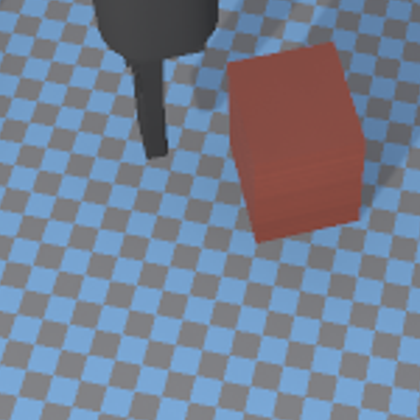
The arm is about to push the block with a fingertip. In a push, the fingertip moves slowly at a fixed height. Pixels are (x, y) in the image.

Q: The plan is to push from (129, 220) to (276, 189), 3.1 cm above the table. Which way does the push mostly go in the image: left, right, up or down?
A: right

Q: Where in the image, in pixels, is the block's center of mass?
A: (294, 143)

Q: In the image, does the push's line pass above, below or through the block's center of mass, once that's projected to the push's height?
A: Below it

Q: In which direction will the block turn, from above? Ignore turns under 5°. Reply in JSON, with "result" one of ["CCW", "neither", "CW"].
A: {"result": "CCW"}
